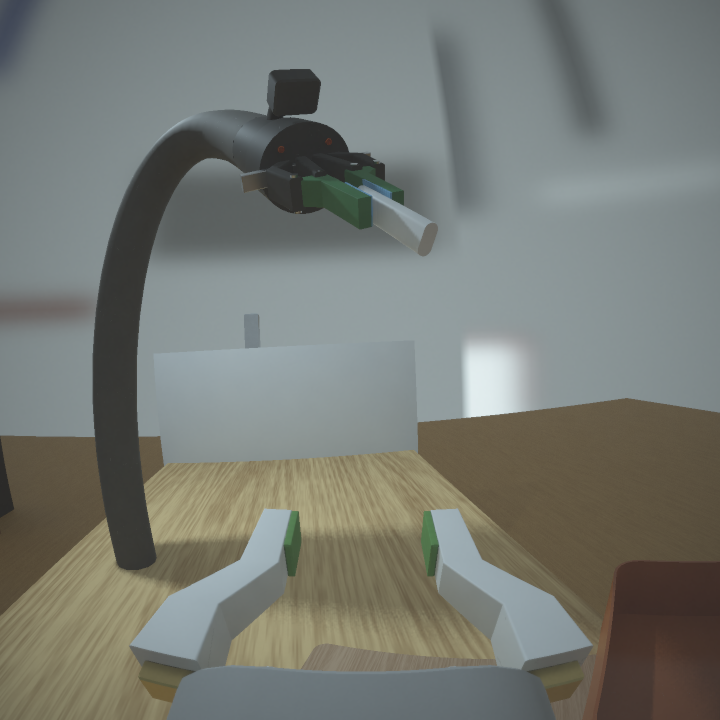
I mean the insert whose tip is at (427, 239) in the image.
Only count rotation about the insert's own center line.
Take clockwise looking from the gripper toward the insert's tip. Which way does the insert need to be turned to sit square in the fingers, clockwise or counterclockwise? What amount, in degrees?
19° clockwise

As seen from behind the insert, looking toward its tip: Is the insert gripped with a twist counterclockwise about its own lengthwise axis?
Yes

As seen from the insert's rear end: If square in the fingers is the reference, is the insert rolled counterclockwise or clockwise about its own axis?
Counterclockwise
